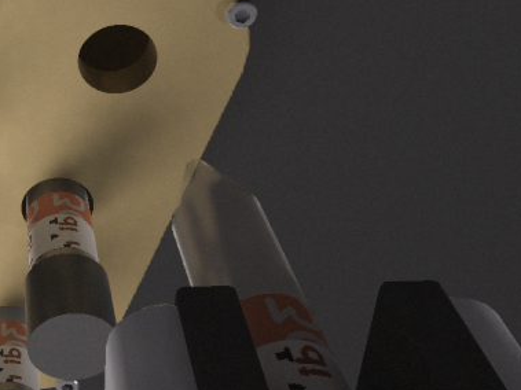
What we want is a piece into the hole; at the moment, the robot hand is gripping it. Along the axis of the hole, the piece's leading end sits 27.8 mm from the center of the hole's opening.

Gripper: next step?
Swing the piece's tail end 3° toward the camera, pivoting on its tip. Shift the piece 6.4 mm left and 4.7 mm toward the camera. Then guide it straight in.
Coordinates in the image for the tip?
(195, 167)
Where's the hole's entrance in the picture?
(117, 59)
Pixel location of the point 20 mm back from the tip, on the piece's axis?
(237, 271)
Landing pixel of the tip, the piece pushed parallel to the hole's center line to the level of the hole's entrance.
(159, 70)
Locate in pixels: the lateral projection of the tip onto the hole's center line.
(145, 155)
